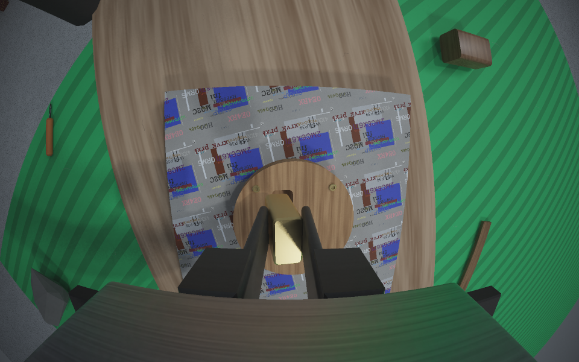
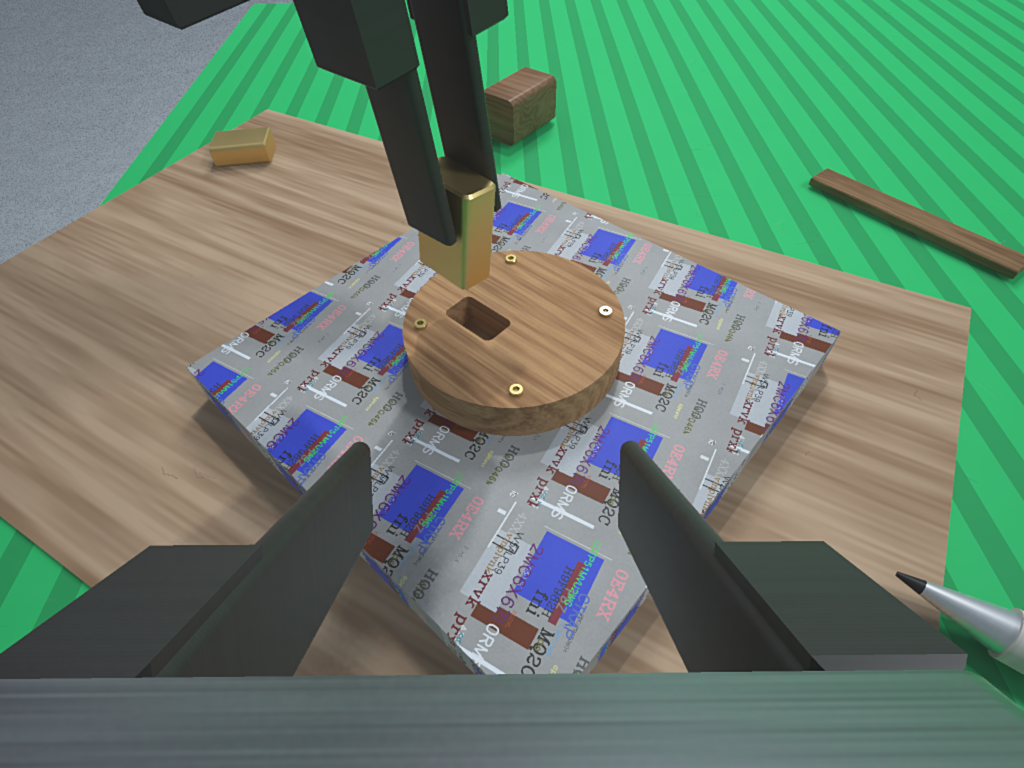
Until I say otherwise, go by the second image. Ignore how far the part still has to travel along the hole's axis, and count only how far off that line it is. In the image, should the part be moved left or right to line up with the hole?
Right

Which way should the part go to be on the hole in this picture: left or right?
right

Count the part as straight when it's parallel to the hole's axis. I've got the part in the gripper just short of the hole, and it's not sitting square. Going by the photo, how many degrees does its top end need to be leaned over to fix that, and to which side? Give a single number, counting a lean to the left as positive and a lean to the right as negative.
7.0°

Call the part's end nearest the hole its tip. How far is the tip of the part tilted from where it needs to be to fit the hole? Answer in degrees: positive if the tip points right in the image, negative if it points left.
-7.0°

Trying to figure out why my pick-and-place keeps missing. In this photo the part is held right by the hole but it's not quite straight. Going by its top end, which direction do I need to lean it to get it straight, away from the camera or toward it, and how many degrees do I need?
Toward the camera, 1.7°

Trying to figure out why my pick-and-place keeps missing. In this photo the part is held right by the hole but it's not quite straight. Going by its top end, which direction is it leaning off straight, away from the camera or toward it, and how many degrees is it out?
Away from the camera, 1.7°

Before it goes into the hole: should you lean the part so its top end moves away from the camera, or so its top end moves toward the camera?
toward
